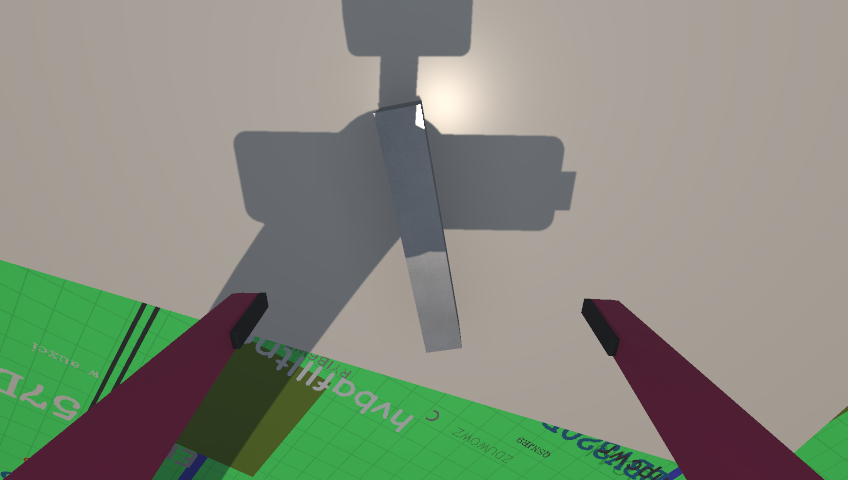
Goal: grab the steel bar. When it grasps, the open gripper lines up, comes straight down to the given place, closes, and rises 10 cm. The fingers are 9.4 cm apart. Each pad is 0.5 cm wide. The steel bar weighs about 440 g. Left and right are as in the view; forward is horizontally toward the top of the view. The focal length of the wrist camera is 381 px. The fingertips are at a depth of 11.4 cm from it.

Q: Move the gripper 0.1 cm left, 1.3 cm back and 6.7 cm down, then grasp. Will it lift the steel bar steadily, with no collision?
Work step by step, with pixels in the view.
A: Open fingertips: (325, 245) and (523, 249)
Their height above the table: 1.8 cm
Way in: clear.
The fingers overlap it by 0.7 cm from their tips.
Width at the pads: 1.9 cm
Once gripped, the pads press on it about 10° from head-on.
Weight: about 440 g
Center of mass: (424, 235), 0.4 cm horizontally from the middle of where it's gripped
The pads can hold that.
Answer: Yes.
